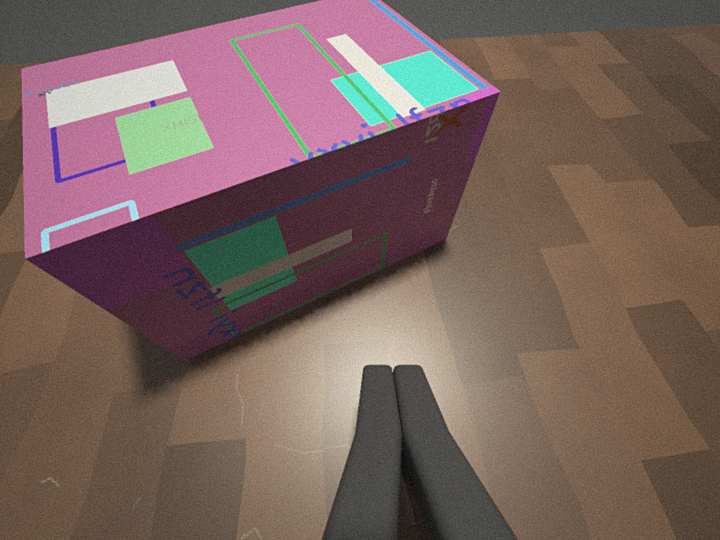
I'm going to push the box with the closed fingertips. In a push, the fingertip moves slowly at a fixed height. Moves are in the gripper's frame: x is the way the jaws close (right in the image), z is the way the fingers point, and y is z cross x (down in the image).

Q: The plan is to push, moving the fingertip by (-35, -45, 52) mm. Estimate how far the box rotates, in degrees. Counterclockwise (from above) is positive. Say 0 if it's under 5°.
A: 0

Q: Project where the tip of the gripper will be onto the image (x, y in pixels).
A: (301, 219)

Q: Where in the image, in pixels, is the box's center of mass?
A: (277, 171)
